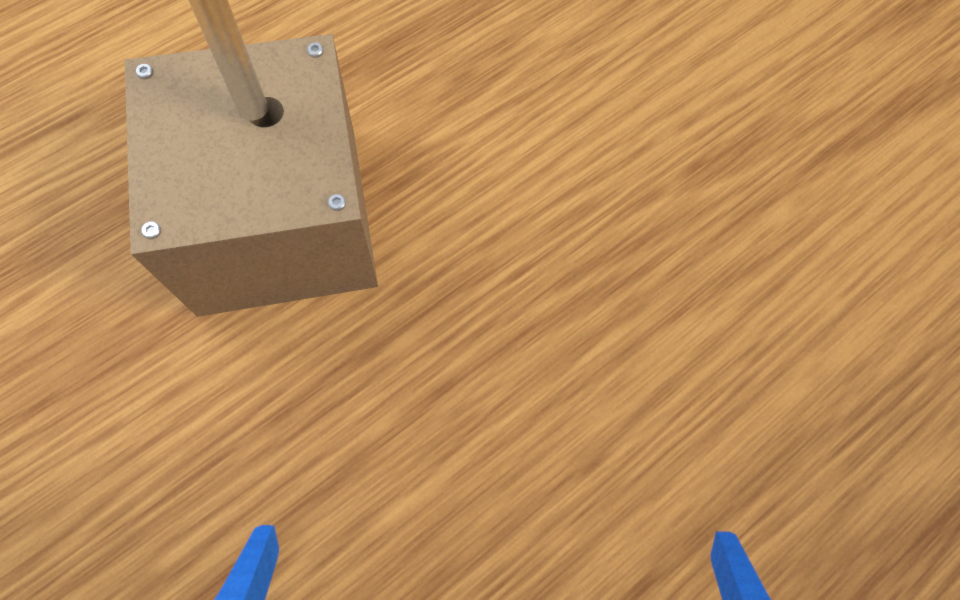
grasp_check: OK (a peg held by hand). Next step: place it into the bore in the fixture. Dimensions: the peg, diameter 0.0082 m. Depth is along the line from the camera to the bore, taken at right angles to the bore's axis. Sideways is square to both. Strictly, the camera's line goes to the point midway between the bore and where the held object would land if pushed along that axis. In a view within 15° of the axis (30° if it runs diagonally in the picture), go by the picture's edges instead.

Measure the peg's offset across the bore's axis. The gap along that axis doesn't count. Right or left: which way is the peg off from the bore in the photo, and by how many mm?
Left, 2.7 mm
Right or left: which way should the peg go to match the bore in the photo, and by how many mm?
Right, 2.7 mm
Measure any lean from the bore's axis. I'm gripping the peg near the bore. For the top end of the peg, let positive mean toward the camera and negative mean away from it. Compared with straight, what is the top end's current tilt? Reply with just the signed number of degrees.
-5
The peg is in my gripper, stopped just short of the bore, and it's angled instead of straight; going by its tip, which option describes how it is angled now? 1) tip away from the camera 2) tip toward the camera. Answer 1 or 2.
2
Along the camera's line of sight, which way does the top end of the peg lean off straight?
Away from the camera
